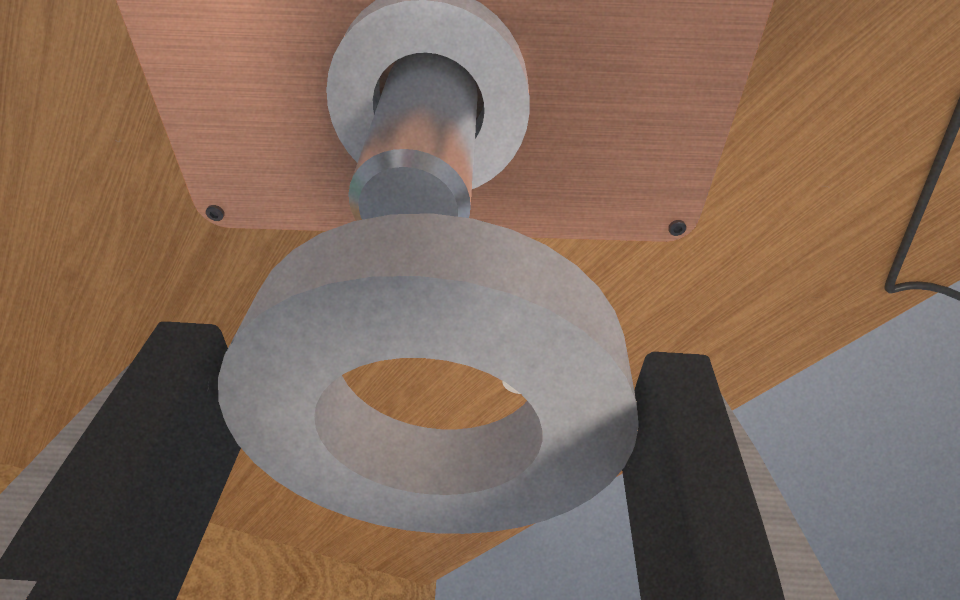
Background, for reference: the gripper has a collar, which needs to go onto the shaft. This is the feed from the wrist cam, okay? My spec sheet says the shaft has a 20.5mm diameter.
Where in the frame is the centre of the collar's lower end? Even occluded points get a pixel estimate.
[438, 368]
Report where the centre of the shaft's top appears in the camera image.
[408, 211]
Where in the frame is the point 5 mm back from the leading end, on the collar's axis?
[433, 402]
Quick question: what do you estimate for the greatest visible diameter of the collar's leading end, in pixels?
376
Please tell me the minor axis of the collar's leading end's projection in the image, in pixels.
254
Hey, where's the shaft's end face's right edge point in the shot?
[457, 219]
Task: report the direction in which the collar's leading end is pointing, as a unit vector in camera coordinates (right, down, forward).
[0.05, -0.67, 0.74]
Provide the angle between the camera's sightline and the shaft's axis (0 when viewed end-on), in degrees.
35
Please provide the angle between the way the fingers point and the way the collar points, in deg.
0
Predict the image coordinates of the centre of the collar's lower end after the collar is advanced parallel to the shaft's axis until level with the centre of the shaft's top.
[455, 198]
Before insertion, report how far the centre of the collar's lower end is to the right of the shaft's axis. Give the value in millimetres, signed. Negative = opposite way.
7
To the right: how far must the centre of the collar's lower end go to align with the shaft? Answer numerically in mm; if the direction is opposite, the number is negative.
-7
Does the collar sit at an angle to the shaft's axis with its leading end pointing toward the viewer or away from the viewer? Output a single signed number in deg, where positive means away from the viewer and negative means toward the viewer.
1
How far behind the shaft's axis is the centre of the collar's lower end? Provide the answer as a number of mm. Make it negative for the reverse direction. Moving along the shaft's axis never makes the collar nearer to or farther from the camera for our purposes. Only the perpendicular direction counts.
-4
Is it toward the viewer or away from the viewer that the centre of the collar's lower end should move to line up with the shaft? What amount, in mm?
4 mm away
